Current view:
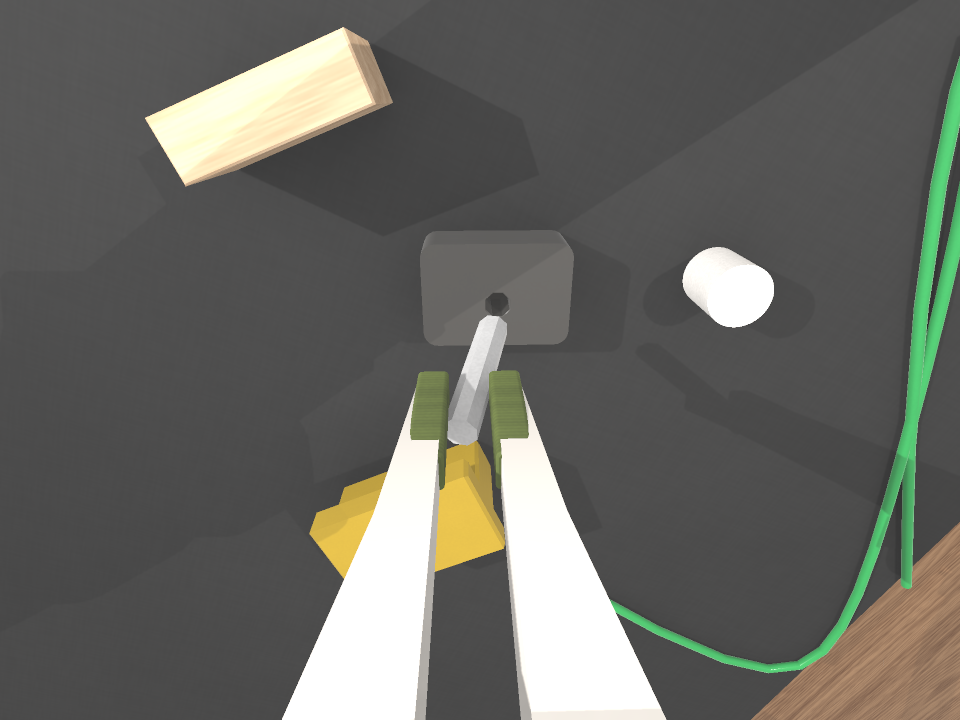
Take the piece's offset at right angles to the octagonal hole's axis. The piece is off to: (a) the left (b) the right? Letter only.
a
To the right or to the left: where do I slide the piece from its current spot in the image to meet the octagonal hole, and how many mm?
To the right, 2.2 mm
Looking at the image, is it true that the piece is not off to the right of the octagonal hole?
Yes
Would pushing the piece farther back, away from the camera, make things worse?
No
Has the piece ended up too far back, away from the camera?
No
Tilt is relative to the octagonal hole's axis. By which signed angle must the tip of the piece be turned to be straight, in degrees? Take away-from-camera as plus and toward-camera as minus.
+11°
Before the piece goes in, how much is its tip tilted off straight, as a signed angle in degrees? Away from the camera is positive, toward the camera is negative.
-11°
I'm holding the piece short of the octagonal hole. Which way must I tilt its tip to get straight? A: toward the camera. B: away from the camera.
B
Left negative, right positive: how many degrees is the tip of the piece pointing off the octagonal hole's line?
15°
